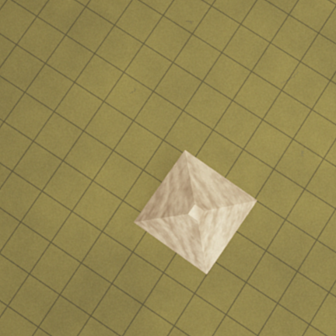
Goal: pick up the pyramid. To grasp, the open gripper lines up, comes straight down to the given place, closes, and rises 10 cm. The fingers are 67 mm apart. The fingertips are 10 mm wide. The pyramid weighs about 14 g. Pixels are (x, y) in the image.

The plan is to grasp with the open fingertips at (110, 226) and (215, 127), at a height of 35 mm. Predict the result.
The fingers miss it, and close on air.
